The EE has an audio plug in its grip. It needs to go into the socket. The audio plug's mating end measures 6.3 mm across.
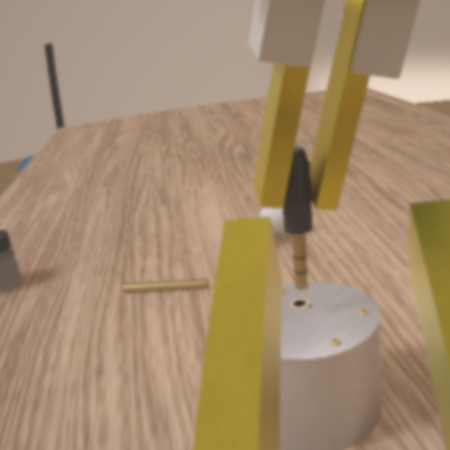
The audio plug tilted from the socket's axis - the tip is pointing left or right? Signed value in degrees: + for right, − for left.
-2
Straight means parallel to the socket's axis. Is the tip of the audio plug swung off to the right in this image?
No.
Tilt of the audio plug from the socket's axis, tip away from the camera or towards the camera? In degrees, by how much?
1° towards
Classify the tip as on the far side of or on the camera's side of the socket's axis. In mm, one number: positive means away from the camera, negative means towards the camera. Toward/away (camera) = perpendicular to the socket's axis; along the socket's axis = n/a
-10.8
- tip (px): [301, 288]
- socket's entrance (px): [299, 303]
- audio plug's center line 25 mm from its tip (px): [299, 239]
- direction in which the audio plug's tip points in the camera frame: [0.03, 0.94, 0.35]
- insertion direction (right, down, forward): [0.06, 0.93, 0.37]
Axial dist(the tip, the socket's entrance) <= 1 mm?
no
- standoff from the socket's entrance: 14.4 mm
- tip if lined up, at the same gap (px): [297, 278]
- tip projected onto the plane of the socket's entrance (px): [304, 314]
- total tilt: 2°
